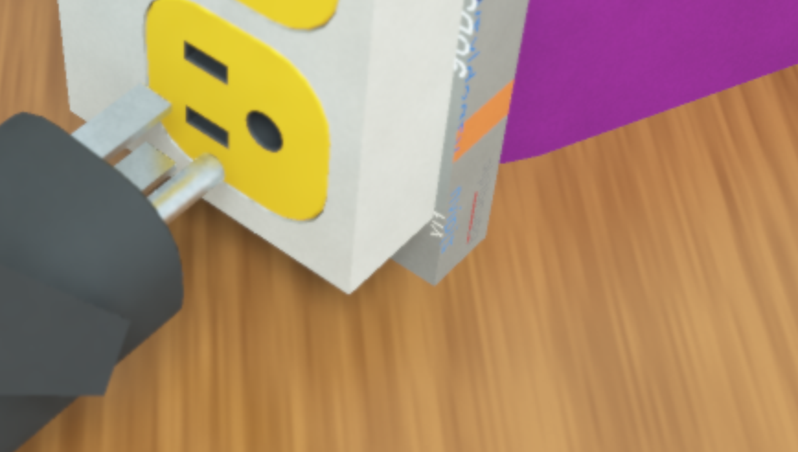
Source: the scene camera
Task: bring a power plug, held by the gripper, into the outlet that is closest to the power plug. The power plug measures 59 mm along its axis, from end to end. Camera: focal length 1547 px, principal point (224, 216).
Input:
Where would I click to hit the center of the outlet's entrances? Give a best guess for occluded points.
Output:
(233, 112)
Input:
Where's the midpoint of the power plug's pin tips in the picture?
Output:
(185, 143)
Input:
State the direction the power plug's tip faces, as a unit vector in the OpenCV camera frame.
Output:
[0.69, -0.57, 0.44]
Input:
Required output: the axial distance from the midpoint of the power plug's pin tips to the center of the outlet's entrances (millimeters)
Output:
5.9 mm
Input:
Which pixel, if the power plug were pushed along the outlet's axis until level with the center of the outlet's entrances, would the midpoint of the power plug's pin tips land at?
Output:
(213, 122)
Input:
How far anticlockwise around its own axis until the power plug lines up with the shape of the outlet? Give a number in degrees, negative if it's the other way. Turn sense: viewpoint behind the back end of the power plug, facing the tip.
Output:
2
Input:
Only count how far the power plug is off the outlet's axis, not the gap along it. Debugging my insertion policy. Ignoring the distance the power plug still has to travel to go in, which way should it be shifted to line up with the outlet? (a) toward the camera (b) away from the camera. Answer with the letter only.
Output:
a
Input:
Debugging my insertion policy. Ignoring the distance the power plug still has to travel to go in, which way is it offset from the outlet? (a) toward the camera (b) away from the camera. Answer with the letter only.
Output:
b
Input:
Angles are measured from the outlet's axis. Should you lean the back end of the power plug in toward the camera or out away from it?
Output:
toward
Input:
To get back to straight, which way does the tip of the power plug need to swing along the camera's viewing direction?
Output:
Away from the camera
